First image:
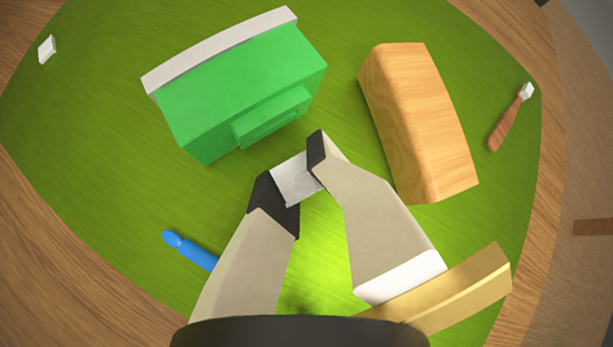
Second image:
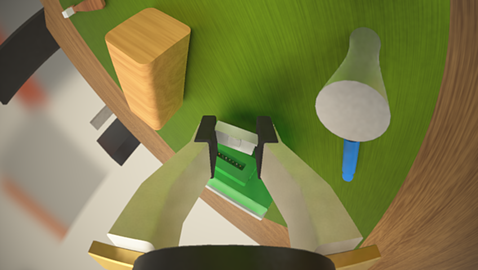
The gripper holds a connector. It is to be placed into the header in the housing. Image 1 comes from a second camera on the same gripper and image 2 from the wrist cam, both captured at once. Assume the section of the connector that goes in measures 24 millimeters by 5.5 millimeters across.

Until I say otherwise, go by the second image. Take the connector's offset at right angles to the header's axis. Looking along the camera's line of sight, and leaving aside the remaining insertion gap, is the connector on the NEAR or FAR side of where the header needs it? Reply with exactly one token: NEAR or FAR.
FAR
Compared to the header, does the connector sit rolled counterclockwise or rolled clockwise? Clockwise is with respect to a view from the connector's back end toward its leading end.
counterclockwise
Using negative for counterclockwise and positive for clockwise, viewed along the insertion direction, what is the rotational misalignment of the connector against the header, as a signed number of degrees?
-12°
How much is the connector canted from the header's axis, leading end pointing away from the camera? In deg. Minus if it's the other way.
5
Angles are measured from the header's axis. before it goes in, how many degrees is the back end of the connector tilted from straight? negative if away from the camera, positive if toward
+5°
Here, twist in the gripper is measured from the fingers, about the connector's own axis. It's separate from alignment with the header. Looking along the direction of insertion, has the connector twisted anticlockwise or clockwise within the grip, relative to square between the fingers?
clockwise
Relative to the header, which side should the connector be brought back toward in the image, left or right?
Left
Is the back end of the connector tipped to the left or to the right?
right
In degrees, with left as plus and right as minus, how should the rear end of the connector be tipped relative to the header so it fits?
+2°
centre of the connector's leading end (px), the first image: (292, 158)
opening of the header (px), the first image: (275, 123)
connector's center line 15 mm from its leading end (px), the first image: (307, 186)
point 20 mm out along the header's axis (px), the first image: (299, 159)
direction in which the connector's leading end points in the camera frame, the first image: [-0.48, -0.87, 0.13]
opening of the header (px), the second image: (229, 159)
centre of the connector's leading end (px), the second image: (235, 145)
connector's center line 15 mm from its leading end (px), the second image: (236, 135)
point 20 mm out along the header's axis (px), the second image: (229, 146)
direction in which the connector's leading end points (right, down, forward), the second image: [-0.05, 0.39, 0.92]
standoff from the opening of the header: 17.7 mm
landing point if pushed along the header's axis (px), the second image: (234, 156)
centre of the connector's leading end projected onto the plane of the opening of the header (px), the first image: (272, 128)
